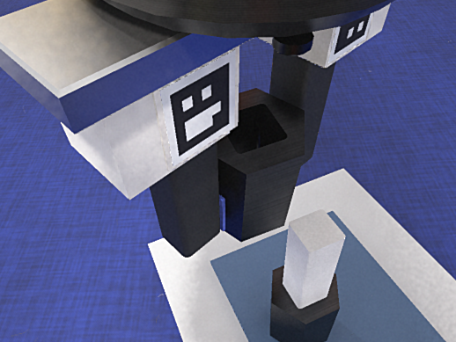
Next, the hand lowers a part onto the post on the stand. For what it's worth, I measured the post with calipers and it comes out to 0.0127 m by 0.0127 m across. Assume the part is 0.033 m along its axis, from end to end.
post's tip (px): (316, 229)
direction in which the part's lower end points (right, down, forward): [0.03, 0.54, 0.84]
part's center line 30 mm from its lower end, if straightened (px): (241, 125)
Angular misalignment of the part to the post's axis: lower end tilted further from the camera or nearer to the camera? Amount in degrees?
further, 7°
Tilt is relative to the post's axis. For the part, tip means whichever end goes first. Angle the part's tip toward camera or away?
toward
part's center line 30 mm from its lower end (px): (251, 136)
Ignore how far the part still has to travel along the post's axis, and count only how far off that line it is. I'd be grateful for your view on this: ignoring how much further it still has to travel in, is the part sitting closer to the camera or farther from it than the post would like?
farther
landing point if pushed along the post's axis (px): (245, 211)
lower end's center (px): (245, 202)
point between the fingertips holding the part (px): (243, 193)
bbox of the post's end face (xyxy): [287, 208, 346, 253]
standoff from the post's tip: 4.5 mm
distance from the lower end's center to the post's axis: 22.9 mm
